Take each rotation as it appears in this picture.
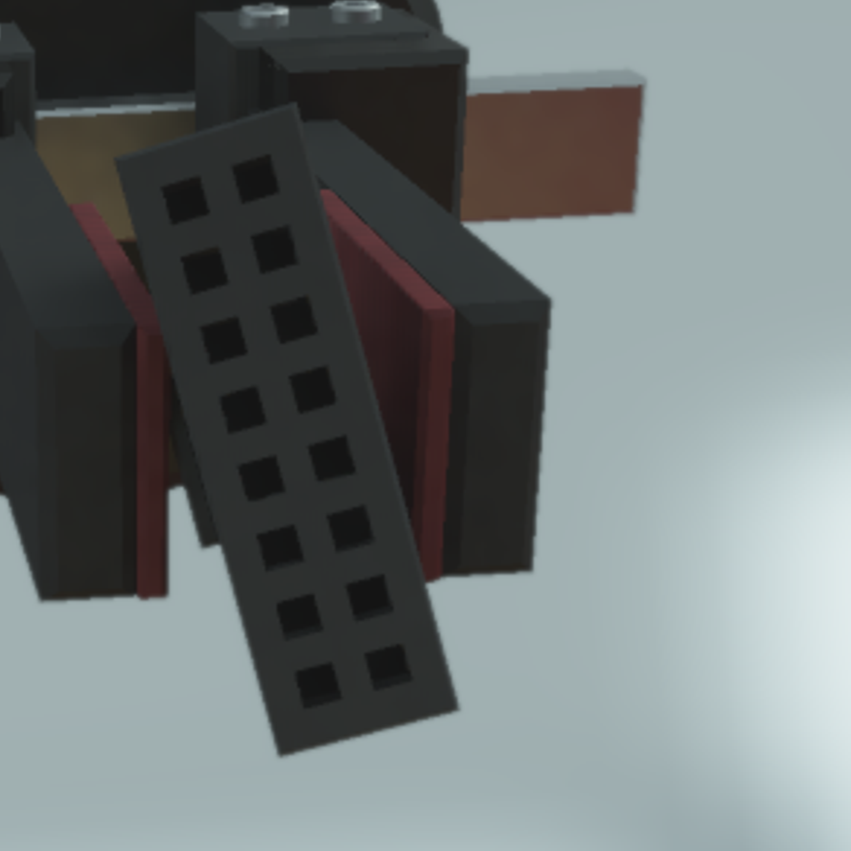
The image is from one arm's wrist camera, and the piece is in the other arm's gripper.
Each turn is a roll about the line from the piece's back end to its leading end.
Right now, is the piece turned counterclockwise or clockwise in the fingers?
Counterclockwise
